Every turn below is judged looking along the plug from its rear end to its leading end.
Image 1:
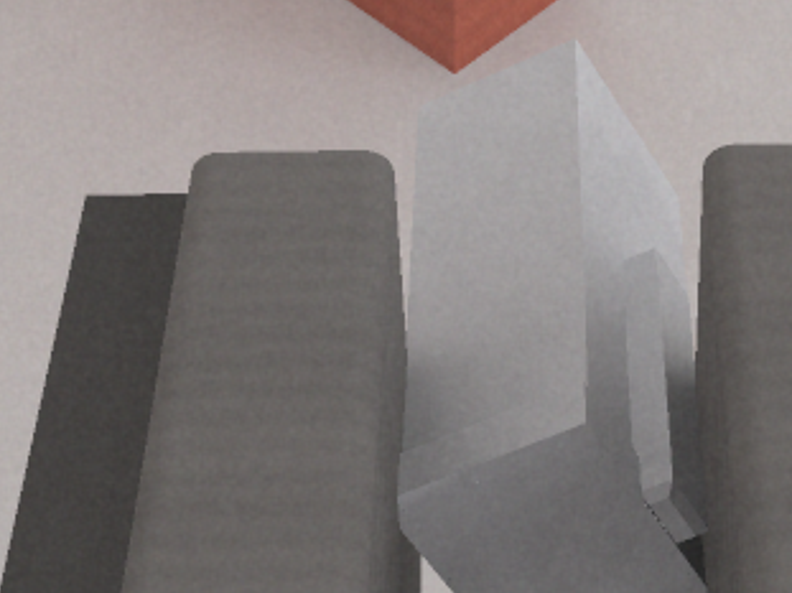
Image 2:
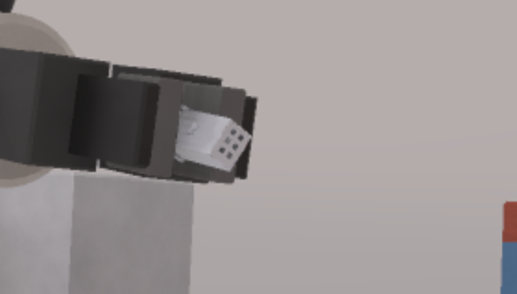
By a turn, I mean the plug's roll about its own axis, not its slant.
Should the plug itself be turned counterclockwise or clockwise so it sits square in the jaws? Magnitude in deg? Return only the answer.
Clockwise, 27°
